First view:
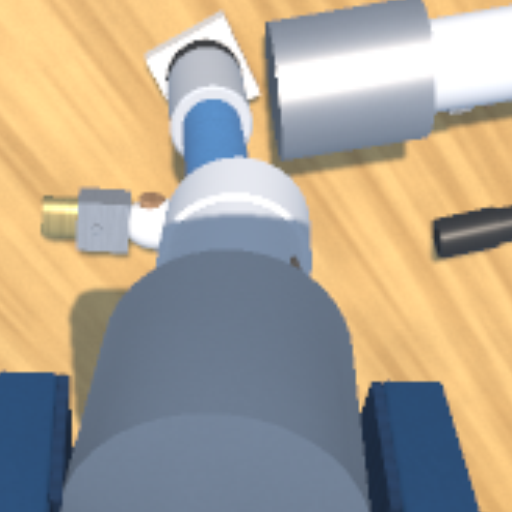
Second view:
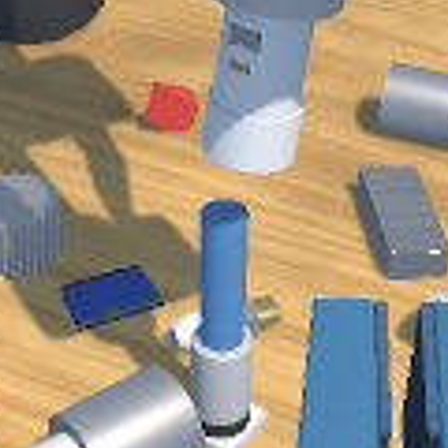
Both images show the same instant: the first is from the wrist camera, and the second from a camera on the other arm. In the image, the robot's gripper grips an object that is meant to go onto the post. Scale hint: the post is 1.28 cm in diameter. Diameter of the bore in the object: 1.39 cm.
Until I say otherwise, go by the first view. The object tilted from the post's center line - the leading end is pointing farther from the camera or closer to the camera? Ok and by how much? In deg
farther, 2°
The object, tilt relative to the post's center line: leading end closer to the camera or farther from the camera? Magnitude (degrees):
farther, 2°
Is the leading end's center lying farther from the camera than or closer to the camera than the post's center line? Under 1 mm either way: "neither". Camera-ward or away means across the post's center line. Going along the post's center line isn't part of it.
closer
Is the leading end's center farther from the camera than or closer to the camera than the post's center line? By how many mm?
closer, 9.7 mm
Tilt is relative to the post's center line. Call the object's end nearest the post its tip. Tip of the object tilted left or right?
Right
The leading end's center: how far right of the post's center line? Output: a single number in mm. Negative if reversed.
+1.6
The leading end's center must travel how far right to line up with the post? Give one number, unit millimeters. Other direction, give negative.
-1.6
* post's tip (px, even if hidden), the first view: [225, 214]
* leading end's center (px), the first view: [236, 225]
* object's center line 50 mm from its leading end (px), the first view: [222, 402]
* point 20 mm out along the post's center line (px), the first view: [233, 265]
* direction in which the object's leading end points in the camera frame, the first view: [0.12, -0.60, 0.79]
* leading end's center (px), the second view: [247, 149]
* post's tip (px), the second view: [224, 213]
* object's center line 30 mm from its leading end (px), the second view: [266, 36]
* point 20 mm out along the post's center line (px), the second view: [226, 148]
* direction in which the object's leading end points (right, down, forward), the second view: [-0.17, 0.74, 0.66]
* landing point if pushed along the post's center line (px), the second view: [244, 232]
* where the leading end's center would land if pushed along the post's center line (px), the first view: [225, 163]
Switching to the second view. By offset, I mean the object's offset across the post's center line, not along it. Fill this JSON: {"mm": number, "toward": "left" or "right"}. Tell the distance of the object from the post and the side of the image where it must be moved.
{"mm": 5.2, "toward": "left"}
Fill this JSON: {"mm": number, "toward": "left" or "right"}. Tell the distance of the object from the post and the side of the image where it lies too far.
{"mm": 5.2, "toward": "right"}
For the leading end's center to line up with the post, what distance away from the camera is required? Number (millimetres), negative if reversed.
+8.3
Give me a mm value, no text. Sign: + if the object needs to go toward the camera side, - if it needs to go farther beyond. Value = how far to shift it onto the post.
-8.3
